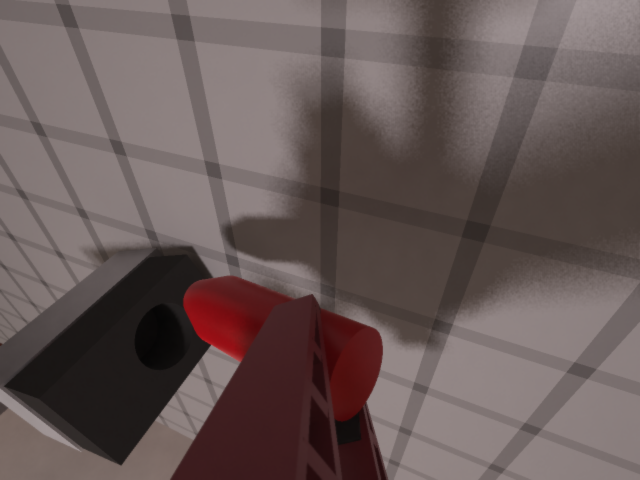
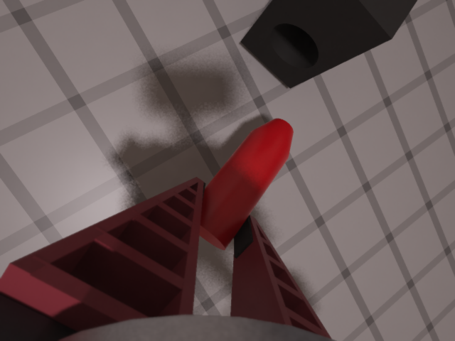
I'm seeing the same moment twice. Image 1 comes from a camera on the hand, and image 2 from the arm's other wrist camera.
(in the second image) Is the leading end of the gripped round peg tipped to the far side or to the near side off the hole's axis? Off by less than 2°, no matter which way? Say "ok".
far side
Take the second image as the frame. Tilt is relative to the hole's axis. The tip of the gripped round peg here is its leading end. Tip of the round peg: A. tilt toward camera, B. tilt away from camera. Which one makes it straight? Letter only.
A
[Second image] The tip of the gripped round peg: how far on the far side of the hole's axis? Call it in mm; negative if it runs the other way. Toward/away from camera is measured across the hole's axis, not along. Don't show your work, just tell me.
8.8
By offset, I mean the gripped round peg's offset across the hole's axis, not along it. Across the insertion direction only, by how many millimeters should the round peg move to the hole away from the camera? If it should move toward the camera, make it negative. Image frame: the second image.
-8.8 mm
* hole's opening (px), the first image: (165,335)
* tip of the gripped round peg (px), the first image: (200,298)
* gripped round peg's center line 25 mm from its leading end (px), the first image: (240,317)
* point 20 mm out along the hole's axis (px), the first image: (193,338)
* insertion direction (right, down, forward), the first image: [-0.85, 0.07, 0.53]
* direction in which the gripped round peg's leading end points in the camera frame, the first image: [-0.76, -0.17, 0.62]
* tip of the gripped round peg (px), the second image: (281,128)
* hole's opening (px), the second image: (293,47)
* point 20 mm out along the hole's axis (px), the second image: (274,74)
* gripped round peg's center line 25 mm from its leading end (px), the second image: (259,158)
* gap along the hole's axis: 39.6 mm
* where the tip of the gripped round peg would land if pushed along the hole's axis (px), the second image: (317,76)
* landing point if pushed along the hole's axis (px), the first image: (141,296)
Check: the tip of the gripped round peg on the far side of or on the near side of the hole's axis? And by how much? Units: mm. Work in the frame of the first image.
15.8 mm to the near side
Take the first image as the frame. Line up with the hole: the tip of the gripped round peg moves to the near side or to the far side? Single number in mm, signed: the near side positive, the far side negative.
-15.8
